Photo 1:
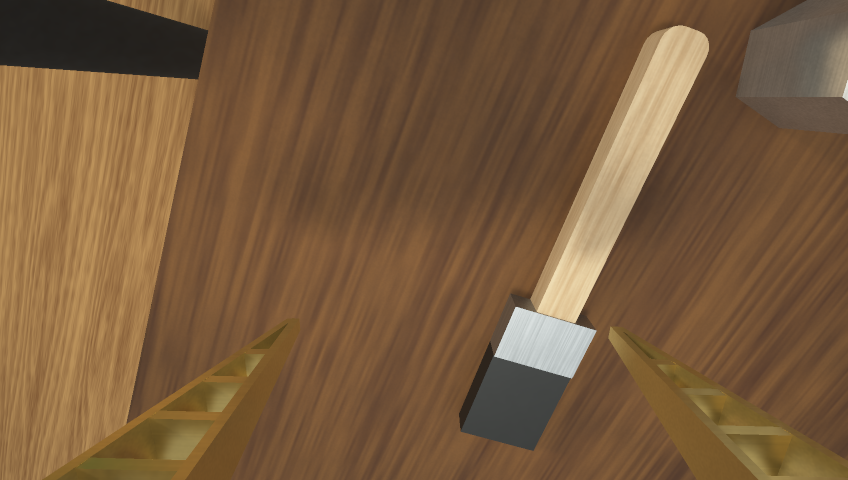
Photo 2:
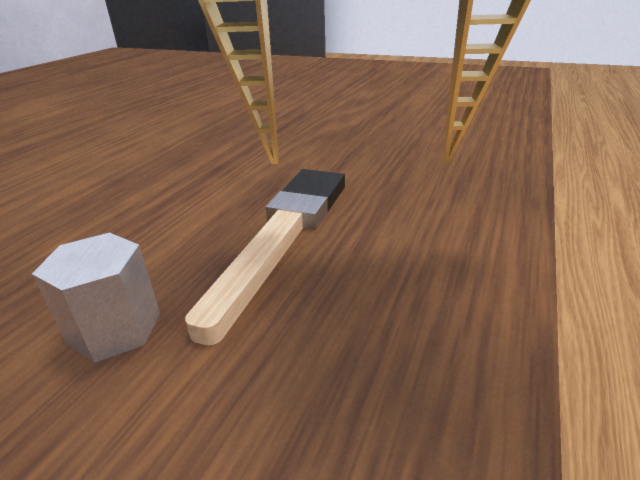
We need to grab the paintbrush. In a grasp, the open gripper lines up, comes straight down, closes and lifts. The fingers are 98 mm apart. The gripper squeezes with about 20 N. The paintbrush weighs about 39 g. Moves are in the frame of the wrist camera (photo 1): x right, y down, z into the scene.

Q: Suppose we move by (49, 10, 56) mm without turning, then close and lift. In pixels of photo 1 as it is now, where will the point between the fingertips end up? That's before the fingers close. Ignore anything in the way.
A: (553, 324)

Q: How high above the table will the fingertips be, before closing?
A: 7 mm

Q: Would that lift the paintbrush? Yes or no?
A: Yes

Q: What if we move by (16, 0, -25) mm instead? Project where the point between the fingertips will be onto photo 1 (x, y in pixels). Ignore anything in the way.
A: (525, 348)

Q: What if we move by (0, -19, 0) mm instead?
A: (454, 268)

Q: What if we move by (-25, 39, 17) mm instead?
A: (380, 425)

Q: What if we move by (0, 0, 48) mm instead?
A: (446, 304)
